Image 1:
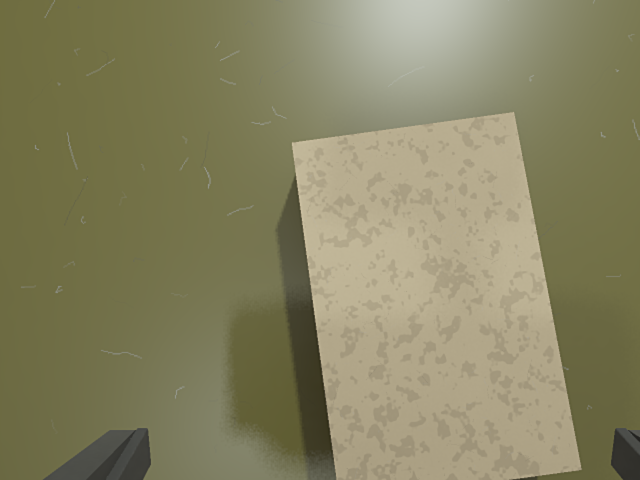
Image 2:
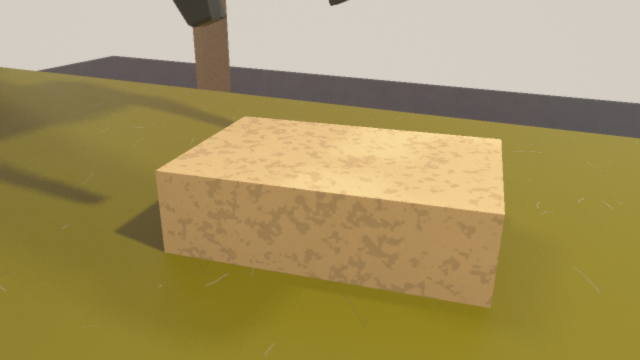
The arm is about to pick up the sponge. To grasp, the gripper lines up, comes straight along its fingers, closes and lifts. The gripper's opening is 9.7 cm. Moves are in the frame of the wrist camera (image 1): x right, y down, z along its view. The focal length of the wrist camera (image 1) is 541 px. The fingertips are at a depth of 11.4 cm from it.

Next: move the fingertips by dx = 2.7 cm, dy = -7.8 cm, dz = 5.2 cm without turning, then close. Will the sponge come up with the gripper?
No.

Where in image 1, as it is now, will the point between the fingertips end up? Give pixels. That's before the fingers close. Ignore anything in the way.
(448, 127)

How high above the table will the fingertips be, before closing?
3.5 cm

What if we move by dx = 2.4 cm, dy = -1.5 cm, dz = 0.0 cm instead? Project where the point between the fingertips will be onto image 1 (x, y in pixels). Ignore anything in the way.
(493, 376)

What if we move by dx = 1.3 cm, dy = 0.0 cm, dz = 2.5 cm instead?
(418, 406)
